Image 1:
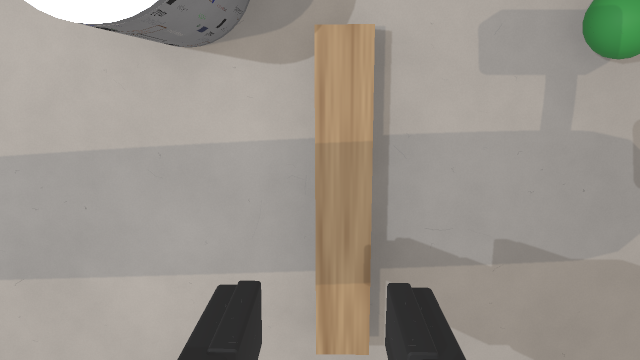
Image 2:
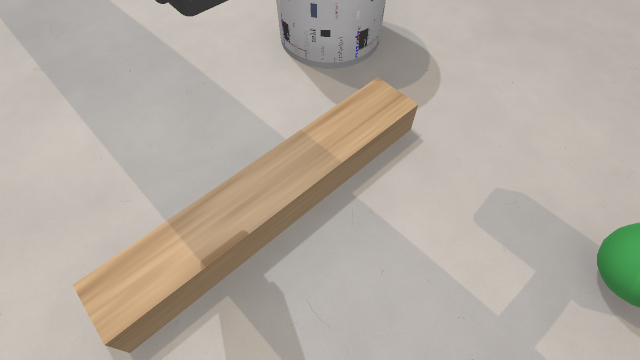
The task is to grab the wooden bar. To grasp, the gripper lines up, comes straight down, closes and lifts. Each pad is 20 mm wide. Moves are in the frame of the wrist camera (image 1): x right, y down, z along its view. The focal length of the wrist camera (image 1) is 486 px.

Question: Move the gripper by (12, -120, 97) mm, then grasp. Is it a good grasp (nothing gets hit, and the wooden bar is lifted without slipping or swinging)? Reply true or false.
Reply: true
